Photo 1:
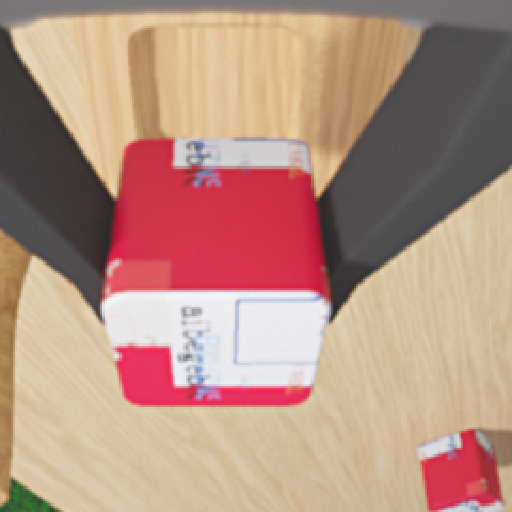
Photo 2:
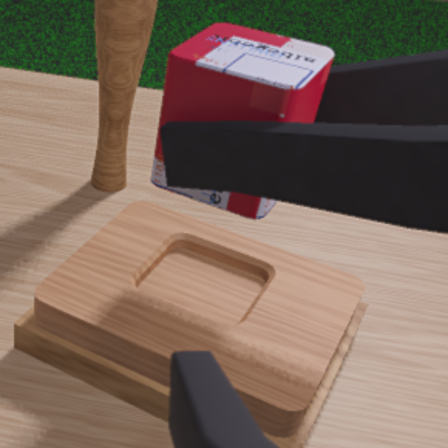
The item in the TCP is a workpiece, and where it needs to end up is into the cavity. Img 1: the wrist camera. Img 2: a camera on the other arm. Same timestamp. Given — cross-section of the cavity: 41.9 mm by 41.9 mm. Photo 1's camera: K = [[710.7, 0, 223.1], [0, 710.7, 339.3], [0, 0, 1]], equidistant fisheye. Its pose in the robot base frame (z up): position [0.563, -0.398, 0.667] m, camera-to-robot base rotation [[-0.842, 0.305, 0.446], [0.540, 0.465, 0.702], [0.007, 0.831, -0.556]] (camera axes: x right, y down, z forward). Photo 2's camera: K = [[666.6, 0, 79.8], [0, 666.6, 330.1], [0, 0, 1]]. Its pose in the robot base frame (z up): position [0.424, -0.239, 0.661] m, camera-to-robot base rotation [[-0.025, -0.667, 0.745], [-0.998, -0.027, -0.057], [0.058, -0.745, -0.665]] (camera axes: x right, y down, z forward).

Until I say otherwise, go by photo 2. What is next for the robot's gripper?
It's lined up and straight, so slide it straight in.
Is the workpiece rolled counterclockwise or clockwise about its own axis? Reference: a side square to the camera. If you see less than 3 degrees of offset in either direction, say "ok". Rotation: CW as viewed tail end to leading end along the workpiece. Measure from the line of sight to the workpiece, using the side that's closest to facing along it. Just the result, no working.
clockwise
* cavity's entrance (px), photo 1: [216, 95]
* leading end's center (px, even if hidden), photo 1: [216, 202]
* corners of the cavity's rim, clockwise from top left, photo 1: [133, 31], [299, 31], [287, 153], [144, 153]
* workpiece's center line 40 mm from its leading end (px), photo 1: [216, 347]
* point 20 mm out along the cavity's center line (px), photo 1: [216, 142]
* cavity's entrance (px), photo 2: [204, 275]
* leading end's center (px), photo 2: [224, 179]
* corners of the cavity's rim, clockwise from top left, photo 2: [178, 232], [274, 268], [235, 325], [130, 282]
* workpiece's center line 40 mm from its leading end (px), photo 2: [251, 60]
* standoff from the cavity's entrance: 41.0 mm
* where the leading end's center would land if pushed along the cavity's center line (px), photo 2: [203, 274]
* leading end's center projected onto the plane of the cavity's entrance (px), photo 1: [216, 96]
